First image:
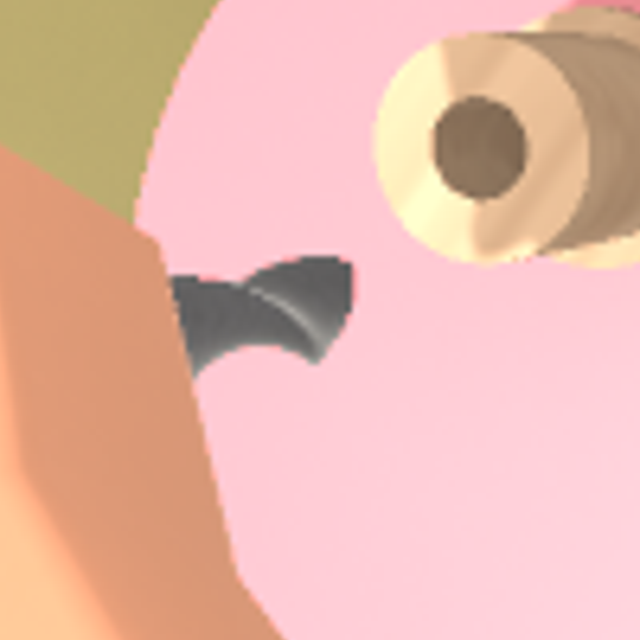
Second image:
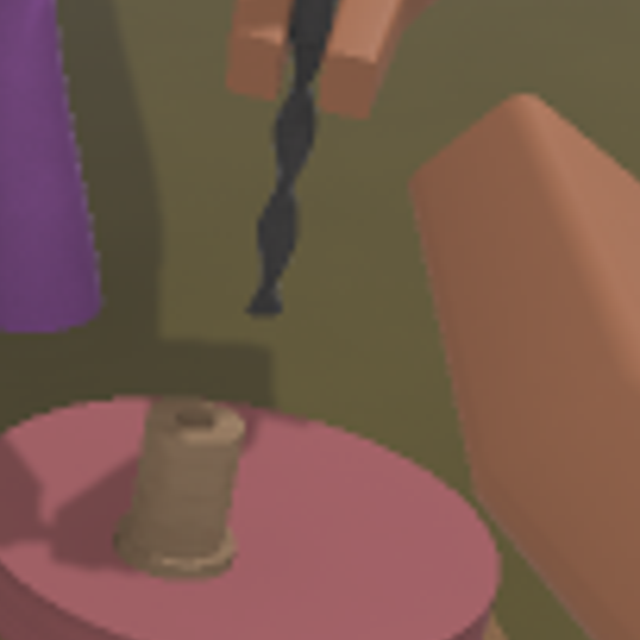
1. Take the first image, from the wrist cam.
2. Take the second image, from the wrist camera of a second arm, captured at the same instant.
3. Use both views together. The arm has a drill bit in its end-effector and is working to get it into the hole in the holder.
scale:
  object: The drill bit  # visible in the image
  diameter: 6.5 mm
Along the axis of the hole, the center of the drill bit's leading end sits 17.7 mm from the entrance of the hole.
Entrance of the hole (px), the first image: (478, 148)
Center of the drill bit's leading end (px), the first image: (329, 306)
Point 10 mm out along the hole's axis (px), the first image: (415, 154)
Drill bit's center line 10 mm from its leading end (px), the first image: (250, 321)
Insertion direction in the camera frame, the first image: [0.58, 0.06, 0.82]
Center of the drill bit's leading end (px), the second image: (263, 312)
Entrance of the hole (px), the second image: (196, 420)
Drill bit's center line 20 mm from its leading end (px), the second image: (283, 192)
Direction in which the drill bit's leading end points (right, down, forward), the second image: [-0.14, 0.94, 0.32]
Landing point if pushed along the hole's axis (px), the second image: (245, 413)
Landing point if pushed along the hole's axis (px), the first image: (449, 280)
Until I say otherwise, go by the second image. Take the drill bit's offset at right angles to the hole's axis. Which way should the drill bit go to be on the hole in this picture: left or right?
left
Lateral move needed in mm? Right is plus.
-7.4 mm
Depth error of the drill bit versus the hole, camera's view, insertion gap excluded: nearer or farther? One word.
farther
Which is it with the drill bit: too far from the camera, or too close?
Too far from the camera, 5.6 mm.
